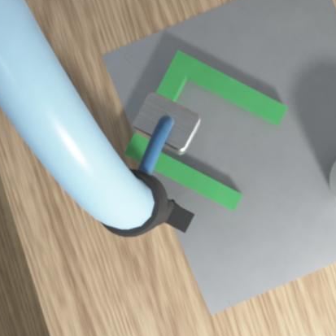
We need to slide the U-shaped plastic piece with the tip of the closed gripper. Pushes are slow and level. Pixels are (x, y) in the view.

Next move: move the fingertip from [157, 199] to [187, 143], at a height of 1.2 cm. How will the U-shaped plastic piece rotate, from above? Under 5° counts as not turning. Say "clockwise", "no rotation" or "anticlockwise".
no rotation

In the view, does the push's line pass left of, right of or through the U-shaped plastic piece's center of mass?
Through it

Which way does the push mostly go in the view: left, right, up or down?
up
